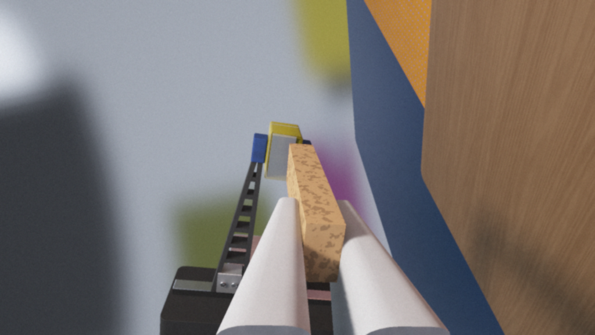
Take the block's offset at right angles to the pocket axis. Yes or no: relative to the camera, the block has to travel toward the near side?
Yes
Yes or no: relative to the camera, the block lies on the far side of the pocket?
Yes
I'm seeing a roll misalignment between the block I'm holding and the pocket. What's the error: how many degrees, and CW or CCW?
3.9° CCW
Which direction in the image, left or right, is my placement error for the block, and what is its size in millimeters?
Right, 8.4 mm
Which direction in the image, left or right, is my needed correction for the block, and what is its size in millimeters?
Left, 8.4 mm
